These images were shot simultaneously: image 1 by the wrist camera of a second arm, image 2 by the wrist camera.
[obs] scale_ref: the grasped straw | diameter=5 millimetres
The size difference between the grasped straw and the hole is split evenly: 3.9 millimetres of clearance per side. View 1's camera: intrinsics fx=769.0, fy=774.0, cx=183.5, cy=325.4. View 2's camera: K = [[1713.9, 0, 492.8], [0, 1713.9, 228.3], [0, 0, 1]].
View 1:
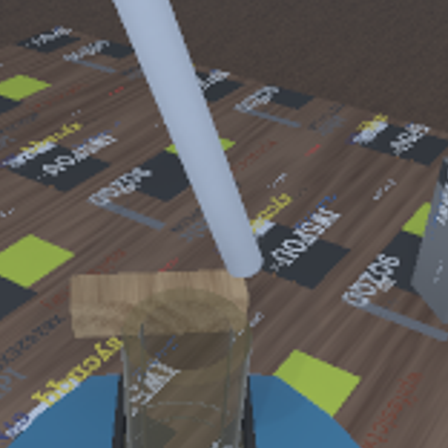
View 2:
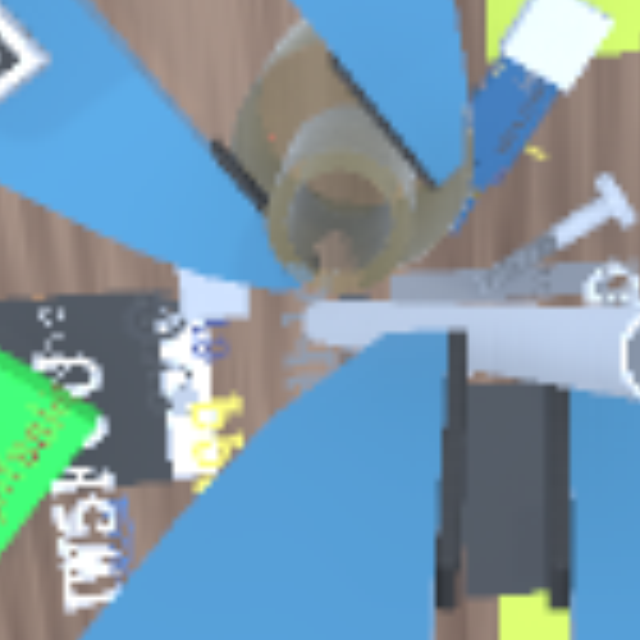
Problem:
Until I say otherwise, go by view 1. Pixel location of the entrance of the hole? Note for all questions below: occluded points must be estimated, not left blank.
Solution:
(187, 333)

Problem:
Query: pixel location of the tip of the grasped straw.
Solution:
(244, 263)

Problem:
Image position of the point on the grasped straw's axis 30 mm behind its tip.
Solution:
(174, 85)

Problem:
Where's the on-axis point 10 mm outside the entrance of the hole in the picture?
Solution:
(189, 280)

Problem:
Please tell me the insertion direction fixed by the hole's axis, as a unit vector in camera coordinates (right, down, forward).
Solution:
[-0.02, 0.68, 0.73]

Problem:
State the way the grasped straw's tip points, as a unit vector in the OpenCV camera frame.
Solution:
[0.31, 0.58, 0.76]

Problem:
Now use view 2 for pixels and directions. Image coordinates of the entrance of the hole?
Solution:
(339, 222)

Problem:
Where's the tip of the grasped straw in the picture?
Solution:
(323, 322)

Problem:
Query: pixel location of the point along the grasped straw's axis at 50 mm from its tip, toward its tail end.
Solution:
(406, 330)

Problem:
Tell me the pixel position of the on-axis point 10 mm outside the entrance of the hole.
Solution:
(334, 243)

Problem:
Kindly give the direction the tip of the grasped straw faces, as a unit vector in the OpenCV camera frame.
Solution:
[-0.25, 0.04, 0.97]

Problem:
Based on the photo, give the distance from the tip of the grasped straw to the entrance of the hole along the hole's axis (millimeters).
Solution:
6 mm

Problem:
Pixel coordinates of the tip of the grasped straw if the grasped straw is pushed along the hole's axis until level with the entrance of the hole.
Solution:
(326, 307)

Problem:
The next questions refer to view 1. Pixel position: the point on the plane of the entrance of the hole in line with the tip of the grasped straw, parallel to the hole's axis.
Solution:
(241, 295)

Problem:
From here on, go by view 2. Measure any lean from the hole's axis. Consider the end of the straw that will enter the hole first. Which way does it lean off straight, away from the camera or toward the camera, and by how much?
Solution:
Away from the camera, 18°

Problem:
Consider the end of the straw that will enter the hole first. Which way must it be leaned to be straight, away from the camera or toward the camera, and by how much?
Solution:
Toward the camera, 18°

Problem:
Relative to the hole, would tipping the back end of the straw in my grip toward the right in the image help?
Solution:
No

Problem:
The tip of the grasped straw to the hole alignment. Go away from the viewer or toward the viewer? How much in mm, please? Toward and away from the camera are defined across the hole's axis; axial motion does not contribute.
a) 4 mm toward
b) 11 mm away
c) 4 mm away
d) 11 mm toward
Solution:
d

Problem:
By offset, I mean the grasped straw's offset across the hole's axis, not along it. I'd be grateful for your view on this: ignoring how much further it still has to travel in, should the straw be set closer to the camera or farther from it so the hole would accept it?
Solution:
closer
